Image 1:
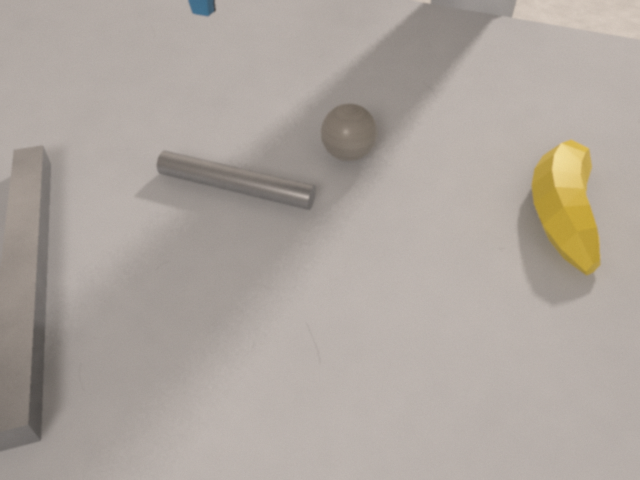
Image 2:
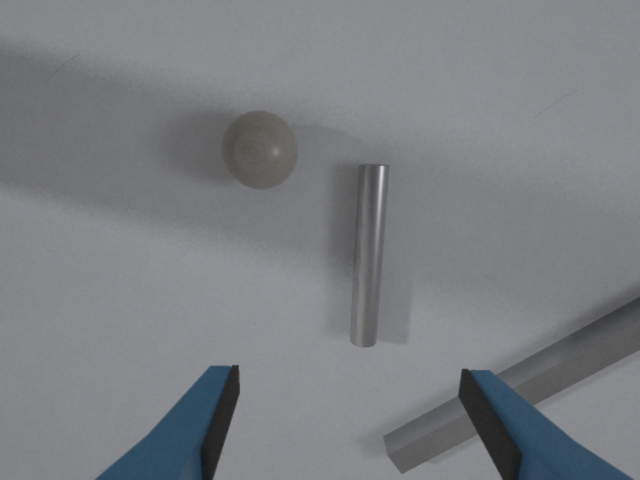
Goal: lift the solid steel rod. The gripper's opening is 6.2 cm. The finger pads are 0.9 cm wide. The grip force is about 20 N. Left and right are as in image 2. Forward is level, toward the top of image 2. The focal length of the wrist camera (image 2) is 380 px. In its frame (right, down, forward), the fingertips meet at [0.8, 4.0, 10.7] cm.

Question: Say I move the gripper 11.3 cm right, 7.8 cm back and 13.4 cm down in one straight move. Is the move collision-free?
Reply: No

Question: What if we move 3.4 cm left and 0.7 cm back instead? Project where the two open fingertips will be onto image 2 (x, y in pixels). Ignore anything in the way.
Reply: [121, 398] and [337, 401]

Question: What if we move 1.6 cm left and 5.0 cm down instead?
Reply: [226, 303] and [378, 306]

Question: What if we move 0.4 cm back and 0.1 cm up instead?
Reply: [240, 392] and [459, 395]

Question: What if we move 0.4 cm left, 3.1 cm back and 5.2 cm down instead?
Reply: [258, 367] and [400, 369]

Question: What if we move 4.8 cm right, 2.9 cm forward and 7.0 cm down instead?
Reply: [376, 223] and [517, 226]

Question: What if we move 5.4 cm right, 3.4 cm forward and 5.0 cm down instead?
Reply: [400, 222] and [560, 226]

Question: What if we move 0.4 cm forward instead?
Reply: [239, 364] and [460, 368]
